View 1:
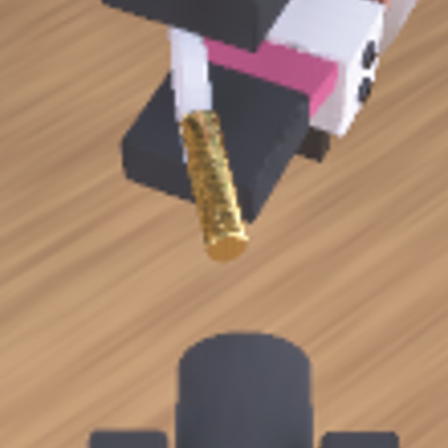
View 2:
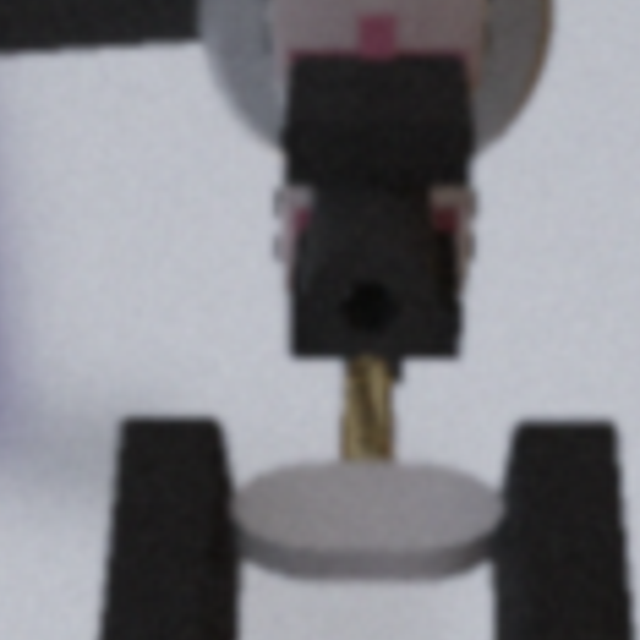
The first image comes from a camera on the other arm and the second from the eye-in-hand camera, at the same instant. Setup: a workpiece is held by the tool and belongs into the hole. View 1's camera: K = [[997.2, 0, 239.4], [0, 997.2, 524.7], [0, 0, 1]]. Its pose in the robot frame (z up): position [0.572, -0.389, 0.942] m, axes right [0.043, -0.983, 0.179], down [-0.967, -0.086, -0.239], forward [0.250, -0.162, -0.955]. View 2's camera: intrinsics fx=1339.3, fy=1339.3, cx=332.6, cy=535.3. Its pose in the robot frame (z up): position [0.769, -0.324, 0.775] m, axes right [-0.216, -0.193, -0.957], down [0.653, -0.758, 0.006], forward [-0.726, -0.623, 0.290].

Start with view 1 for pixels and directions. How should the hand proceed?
Swing the workpiece's tail end 10.6° right, pivoting on its tip. Shift the workpiece 3 mm right. Then slide it straight in.
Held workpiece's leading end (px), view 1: [226, 249]
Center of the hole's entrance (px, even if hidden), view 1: [244, 372]
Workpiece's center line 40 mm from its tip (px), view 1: [183, 55]
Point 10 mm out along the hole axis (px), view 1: [244, 311]
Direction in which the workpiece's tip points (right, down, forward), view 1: [0.18, 0.89, -0.43]
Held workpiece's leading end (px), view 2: [368, 380]
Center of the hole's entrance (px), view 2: [369, 308]
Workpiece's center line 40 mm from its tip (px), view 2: [366, 554]
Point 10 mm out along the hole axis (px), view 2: [369, 350]
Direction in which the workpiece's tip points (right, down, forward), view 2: [0.03, -0.49, 0.87]
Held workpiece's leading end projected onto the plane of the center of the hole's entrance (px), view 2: [368, 290]
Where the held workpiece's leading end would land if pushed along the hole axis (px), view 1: [224, 371]
